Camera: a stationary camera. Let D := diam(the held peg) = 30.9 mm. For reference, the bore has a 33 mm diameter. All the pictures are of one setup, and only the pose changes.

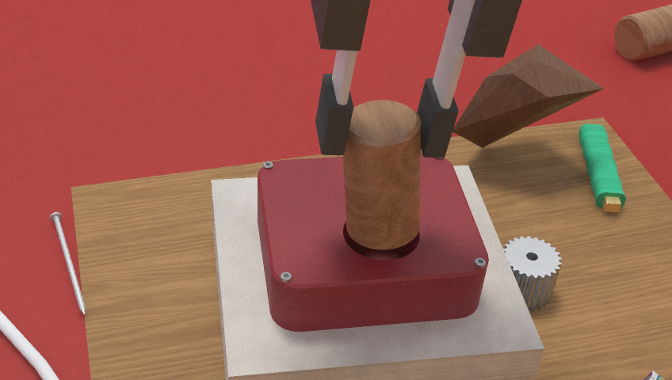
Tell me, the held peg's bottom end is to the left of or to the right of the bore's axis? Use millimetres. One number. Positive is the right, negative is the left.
+0.5
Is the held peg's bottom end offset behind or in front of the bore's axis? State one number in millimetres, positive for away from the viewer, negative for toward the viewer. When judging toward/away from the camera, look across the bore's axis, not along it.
-2.0
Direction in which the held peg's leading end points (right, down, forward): [0.05, 0.78, 0.62]

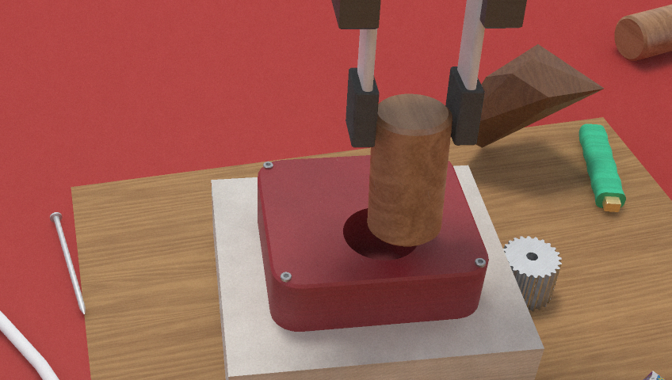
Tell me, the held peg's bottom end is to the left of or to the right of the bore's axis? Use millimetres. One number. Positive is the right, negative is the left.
+9.1
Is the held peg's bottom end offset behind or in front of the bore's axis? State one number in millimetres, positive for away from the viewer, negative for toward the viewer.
-3.4
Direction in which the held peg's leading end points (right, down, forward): [-0.02, 0.82, 0.57]

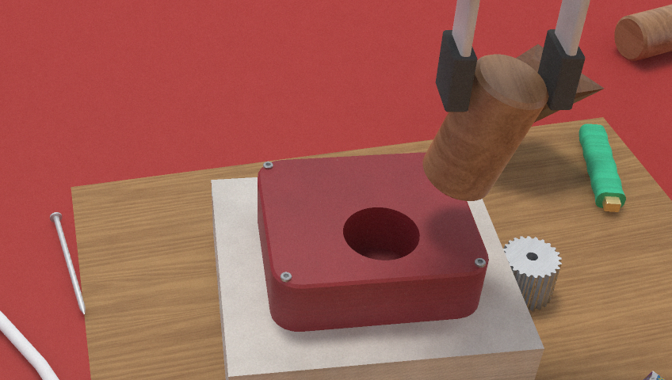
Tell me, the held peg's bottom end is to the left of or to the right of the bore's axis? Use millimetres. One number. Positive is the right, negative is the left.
+27.2
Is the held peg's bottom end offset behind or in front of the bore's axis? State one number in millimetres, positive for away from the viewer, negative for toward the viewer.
+15.4
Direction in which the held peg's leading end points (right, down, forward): [-0.31, 0.66, 0.68]

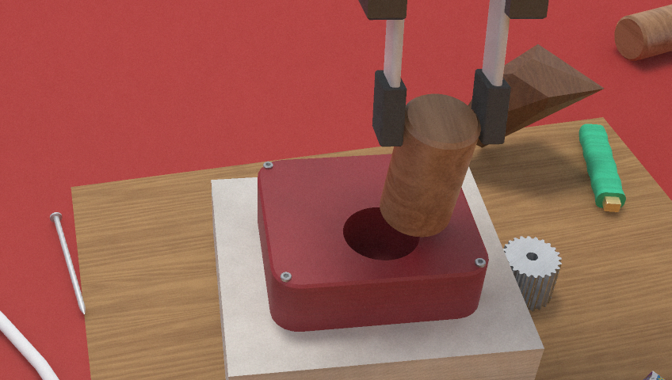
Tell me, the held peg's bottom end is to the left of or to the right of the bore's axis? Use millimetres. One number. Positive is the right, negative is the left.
+12.8
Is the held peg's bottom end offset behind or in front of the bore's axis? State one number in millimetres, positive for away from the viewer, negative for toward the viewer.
+8.2
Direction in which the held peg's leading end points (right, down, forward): [-0.13, 0.67, 0.73]

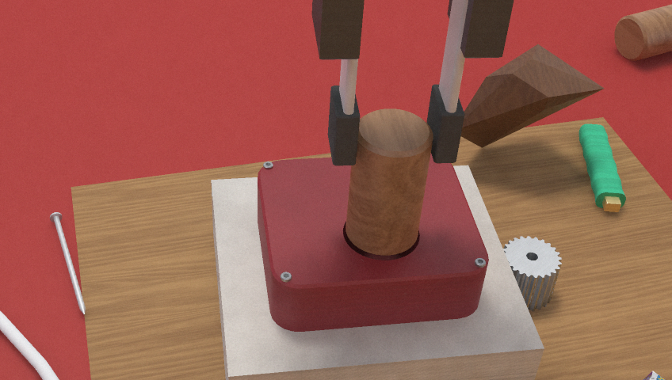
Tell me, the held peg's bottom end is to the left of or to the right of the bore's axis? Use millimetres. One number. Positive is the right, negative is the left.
0.0
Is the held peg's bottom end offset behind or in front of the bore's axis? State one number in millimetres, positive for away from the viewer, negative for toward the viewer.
0.0
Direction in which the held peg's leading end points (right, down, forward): [-0.06, 0.76, 0.65]

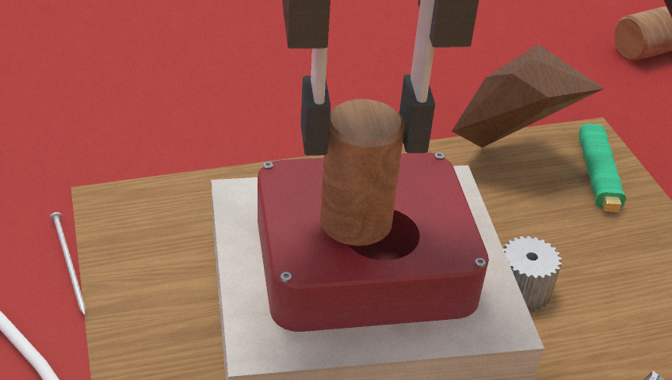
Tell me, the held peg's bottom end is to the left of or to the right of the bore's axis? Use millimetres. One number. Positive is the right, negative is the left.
-11.3
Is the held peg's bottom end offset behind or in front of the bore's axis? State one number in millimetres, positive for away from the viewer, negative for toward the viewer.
+2.4
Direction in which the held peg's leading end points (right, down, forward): [-0.06, 0.76, 0.65]

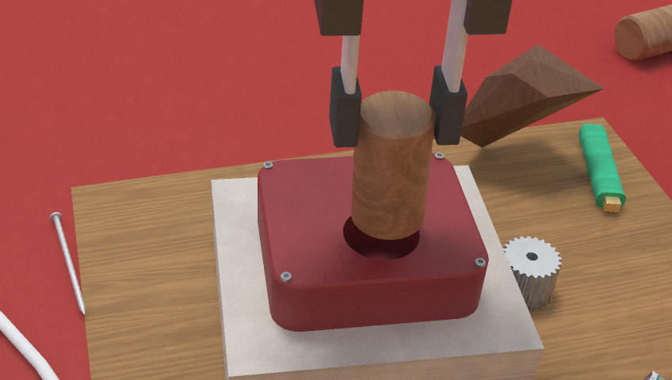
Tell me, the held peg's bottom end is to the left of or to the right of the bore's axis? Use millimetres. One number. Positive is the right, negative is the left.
+1.7
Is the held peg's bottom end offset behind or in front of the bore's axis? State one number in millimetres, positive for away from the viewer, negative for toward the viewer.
+1.1
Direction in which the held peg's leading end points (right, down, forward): [-0.02, 0.76, 0.66]
